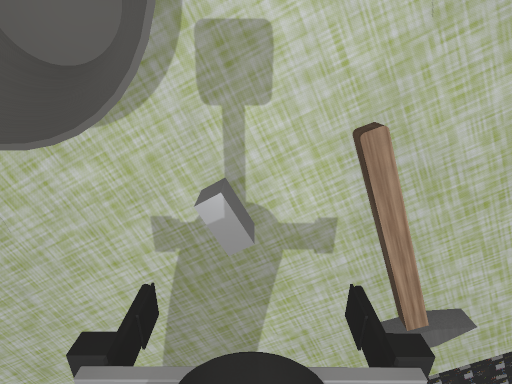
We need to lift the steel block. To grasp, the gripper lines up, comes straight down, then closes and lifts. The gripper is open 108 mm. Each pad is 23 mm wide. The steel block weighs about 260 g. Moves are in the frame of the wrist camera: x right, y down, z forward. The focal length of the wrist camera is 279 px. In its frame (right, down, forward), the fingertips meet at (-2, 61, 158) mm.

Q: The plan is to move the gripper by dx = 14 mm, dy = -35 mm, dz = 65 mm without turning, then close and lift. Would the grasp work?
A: Yes

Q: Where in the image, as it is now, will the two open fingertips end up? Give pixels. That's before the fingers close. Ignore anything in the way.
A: (203, 223) and (337, 224)

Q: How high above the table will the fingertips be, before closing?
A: 12 mm

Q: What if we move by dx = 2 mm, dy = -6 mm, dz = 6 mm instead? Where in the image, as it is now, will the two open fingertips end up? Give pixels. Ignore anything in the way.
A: (163, 284) and (347, 285)
